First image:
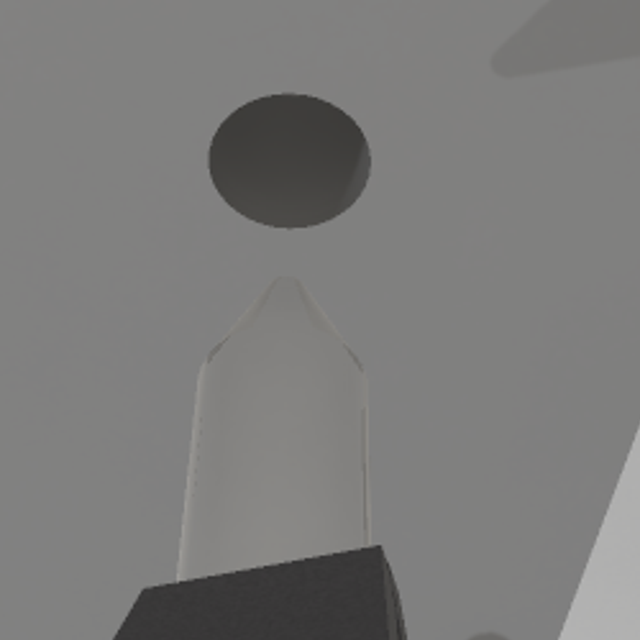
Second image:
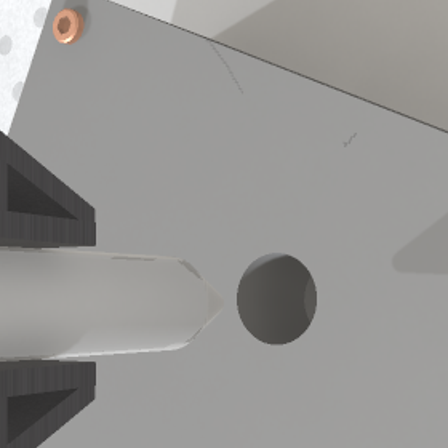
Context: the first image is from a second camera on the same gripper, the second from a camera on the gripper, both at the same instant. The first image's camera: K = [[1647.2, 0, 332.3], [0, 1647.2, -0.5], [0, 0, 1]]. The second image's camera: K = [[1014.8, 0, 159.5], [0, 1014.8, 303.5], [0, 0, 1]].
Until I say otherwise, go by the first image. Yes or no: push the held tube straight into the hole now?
Yes. It's lined up and straight, so slide it straight in.
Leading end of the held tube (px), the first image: [286, 291]
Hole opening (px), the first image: [289, 162]
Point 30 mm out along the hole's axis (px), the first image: [275, 463]
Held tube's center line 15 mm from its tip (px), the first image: [279, 459]
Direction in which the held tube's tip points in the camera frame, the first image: [0.00, -0.48, 0.88]
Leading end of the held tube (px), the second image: [214, 302]
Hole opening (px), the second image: [275, 298]
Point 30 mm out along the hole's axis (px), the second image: [130, 297]
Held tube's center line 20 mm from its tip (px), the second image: [105, 303]
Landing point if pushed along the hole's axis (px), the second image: [275, 303]
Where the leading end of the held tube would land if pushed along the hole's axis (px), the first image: [291, 168]
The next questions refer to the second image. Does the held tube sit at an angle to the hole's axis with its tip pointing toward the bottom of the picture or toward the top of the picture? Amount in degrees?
0°
